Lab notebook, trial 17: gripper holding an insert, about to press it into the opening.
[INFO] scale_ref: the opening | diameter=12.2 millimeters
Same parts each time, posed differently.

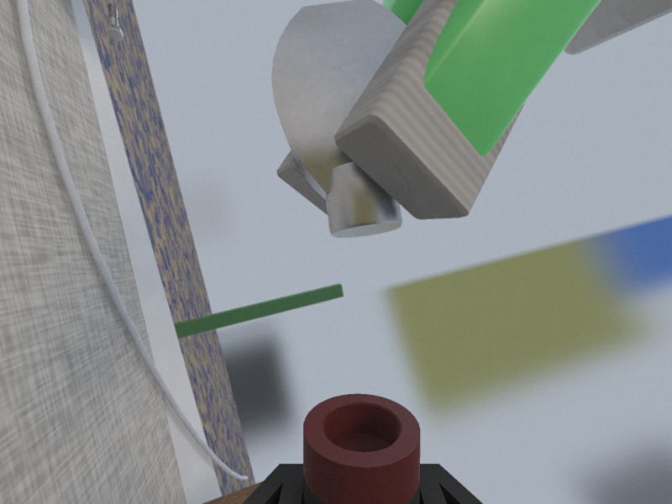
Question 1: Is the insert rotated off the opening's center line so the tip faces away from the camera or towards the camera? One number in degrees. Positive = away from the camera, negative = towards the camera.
-9
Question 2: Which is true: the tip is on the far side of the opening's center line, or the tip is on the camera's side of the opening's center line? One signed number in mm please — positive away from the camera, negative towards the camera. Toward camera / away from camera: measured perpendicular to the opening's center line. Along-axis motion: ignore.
-1.4
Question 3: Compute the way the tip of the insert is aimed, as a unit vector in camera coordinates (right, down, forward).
[0.13, 0.99, -0.10]

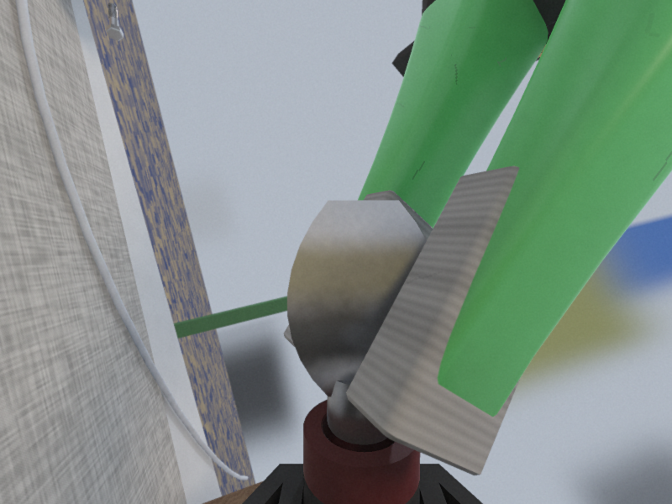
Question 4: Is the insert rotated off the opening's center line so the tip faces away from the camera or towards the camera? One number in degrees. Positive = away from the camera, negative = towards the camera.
0
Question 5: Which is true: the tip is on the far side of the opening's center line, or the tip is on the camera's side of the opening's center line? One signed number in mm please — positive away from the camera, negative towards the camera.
0.0
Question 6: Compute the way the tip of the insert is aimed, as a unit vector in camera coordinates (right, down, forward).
[0.00, 1.00, 0.06]

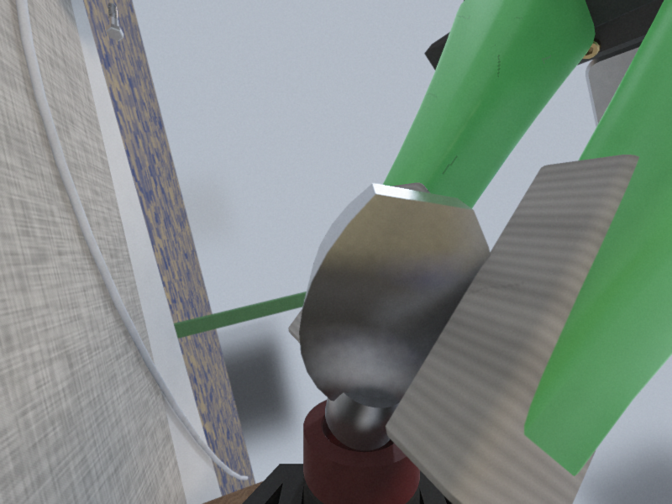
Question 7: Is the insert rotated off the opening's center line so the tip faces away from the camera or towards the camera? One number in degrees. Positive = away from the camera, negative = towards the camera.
19
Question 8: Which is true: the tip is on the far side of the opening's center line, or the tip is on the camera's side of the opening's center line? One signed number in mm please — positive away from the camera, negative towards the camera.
-1.7
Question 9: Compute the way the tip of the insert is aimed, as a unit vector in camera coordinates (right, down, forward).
[-0.16, 0.90, 0.39]

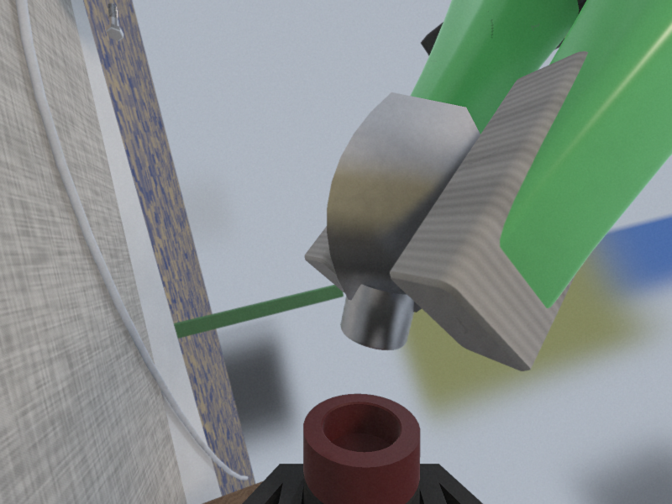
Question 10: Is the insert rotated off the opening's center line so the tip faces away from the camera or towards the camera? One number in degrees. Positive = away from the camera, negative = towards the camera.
5
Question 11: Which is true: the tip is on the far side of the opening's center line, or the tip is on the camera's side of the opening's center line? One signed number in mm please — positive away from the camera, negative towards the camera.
1.3
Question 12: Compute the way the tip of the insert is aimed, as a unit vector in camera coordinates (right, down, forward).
[-0.19, 0.97, 0.17]

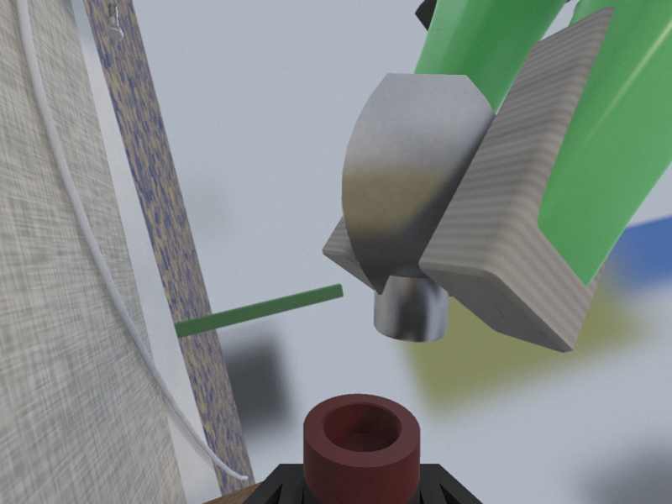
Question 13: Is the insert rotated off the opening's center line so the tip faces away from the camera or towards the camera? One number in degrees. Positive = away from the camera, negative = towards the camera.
3
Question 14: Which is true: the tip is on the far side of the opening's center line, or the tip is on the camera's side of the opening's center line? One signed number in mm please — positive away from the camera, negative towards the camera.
-0.8
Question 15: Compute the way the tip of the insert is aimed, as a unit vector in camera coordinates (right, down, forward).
[-0.02, 0.99, 0.12]

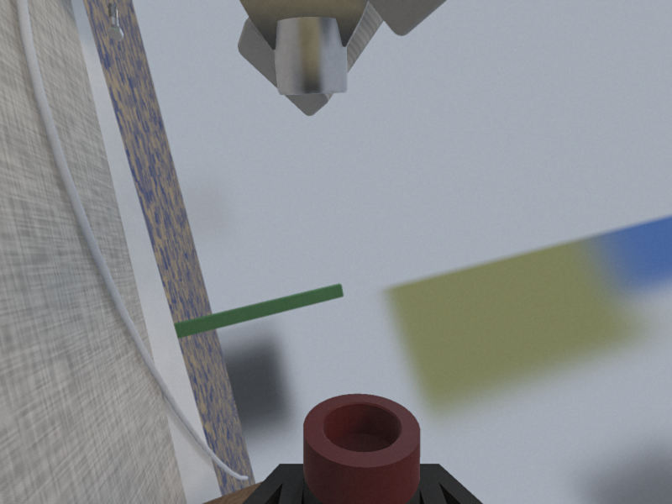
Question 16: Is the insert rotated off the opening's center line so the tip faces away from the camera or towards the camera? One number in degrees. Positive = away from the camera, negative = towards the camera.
23
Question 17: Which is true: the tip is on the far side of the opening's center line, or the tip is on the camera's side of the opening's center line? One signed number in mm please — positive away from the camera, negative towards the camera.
2.4
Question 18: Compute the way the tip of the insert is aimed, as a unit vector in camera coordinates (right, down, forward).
[0.04, 0.89, 0.45]

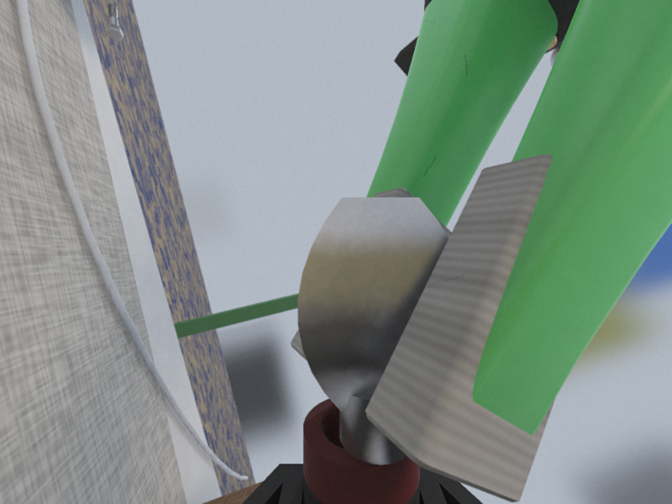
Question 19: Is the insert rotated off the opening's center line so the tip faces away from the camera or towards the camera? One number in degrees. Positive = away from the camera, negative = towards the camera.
0
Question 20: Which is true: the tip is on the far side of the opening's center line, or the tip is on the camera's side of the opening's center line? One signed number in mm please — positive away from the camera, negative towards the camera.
-3.6
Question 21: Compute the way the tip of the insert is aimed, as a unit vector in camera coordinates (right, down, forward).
[0.00, 1.00, 0.06]

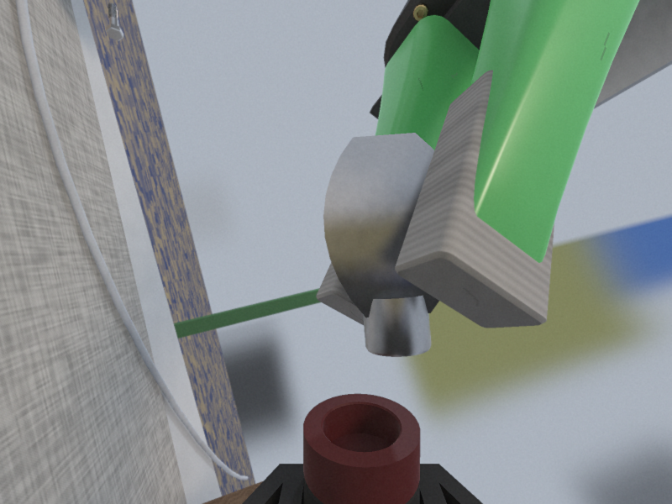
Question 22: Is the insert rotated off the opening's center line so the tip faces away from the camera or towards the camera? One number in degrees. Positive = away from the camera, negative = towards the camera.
-5
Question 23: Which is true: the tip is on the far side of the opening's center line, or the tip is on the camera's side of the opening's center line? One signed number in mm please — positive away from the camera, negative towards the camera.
3.7
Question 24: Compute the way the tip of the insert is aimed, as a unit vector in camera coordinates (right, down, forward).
[0.07, 1.00, -0.04]
